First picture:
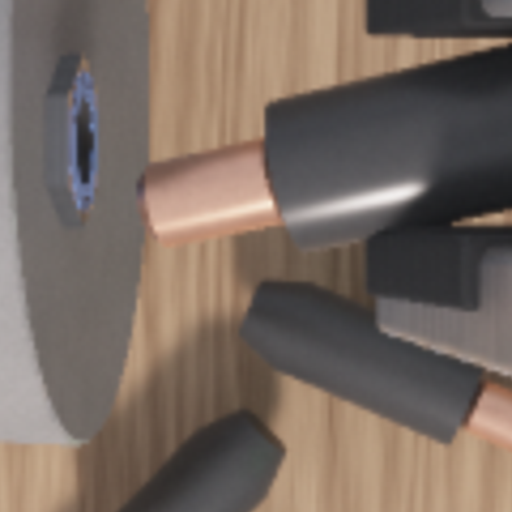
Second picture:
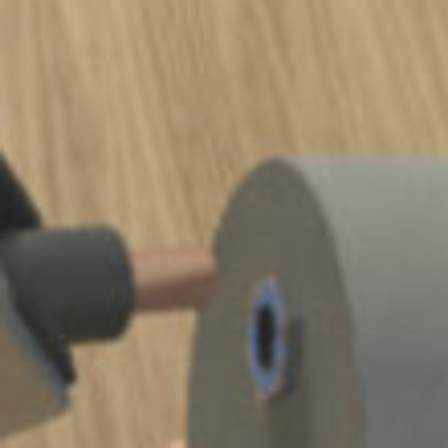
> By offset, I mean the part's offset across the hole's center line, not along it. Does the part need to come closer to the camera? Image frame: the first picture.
No.
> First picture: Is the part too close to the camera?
Yes.
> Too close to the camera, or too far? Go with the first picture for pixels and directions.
Too close.
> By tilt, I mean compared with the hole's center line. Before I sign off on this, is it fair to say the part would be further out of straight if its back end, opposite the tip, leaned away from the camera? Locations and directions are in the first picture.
No
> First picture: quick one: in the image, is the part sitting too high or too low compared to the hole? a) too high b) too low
b
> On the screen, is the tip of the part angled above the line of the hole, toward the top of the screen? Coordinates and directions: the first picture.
No
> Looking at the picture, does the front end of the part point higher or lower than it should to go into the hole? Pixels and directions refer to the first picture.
lower
